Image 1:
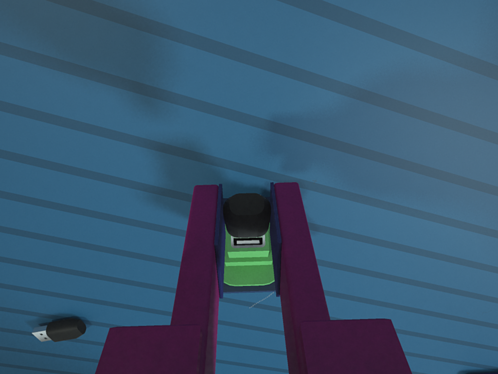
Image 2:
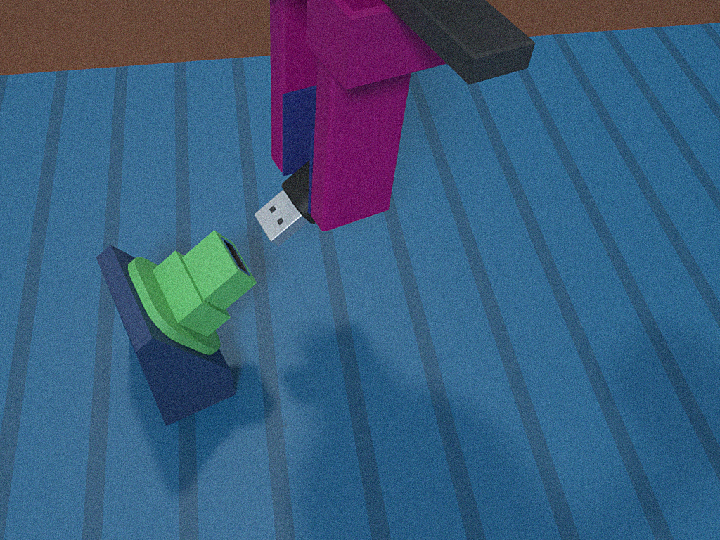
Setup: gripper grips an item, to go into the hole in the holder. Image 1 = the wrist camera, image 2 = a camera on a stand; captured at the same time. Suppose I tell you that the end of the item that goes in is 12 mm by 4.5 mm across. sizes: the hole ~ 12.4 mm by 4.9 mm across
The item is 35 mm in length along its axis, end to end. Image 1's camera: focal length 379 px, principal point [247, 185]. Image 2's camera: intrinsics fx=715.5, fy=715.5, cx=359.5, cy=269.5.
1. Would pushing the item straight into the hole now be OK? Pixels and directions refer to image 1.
Yes. It's lined up and straight, so slide it straight in.
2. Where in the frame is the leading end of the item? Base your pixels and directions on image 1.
[247, 232]
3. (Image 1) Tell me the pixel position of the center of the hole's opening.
[248, 239]
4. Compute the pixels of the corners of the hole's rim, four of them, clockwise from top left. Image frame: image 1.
[233, 234], [262, 233], [262, 244], [233, 245]
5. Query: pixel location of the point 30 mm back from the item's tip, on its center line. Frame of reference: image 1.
[246, 208]
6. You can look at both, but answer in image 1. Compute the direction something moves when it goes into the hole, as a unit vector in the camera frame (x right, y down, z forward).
[0.01, 0.37, 0.93]
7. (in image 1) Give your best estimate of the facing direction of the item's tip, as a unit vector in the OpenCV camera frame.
[0.01, 0.37, 0.93]
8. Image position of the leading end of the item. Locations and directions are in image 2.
[265, 230]
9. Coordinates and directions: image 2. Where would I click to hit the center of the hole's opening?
[235, 256]
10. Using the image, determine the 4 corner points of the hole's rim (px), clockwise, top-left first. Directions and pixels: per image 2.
[222, 239], [232, 245], [248, 273], [239, 267]
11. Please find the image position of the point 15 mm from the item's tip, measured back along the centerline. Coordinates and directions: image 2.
[304, 198]
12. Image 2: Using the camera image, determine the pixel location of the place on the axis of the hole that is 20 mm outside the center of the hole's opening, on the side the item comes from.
[286, 213]
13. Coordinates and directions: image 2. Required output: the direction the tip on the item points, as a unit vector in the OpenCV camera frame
[-0.77, 0.63, 0.12]
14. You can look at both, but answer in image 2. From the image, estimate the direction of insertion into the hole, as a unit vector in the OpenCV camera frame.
[-0.77, 0.63, 0.12]
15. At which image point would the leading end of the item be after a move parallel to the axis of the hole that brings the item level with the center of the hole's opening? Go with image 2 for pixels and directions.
[235, 256]
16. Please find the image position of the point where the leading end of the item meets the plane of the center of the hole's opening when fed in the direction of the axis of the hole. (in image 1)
[247, 239]
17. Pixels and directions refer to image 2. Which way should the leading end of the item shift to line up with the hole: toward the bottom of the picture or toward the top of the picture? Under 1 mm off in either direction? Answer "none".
none
